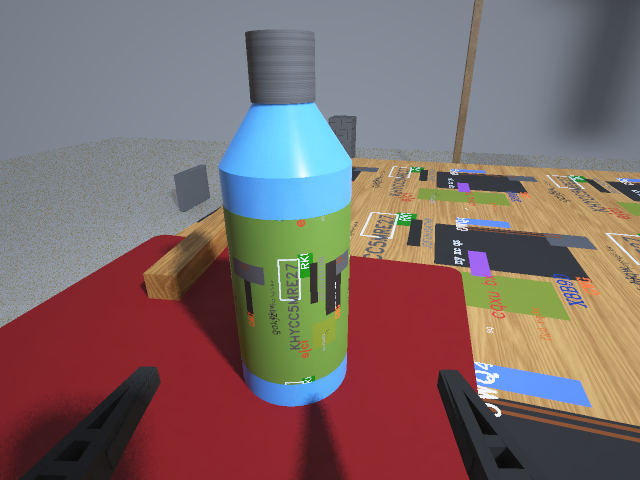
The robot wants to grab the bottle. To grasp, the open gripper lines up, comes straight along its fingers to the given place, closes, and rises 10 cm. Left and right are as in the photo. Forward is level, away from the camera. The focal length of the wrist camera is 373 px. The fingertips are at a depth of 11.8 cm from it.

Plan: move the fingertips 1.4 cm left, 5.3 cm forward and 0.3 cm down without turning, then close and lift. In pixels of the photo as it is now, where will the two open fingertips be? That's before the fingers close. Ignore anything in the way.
(176, 292) and (372, 293)

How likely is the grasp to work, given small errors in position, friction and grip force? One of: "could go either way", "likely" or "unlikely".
unlikely

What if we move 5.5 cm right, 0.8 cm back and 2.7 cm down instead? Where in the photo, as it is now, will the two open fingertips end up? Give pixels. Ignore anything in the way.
(333, 454) and (606, 458)
